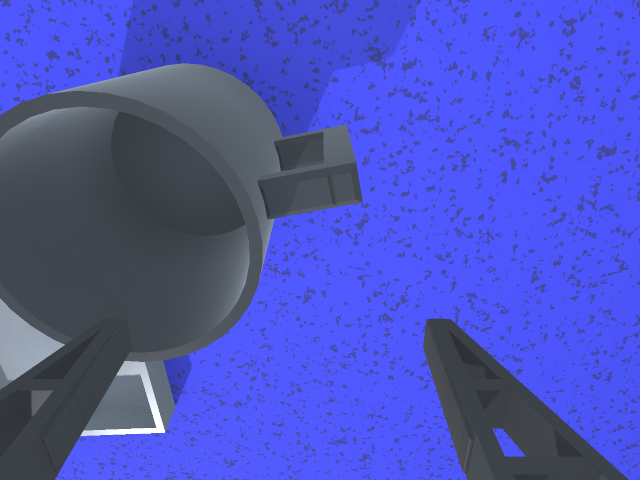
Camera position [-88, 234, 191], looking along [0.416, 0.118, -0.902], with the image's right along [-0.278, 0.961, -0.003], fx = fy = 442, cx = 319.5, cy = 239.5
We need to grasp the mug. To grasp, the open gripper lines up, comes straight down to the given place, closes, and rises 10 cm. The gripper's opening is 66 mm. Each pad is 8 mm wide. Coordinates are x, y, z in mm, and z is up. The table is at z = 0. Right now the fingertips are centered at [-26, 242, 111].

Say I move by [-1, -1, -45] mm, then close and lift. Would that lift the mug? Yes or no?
Yes

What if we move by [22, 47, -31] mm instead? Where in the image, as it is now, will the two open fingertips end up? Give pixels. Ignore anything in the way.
[308, 359] and [514, 359]

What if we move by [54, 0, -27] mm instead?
[145, 410] and [345, 410]

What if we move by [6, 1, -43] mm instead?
[183, 263] and [390, 263]

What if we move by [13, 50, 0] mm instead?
[325, 420] and [589, 420]

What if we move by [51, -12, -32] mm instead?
[116, 384] and [314, 384]

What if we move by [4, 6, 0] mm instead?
[155, 354] and [443, 354]

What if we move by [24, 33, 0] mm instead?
[249, 435] and [508, 435]
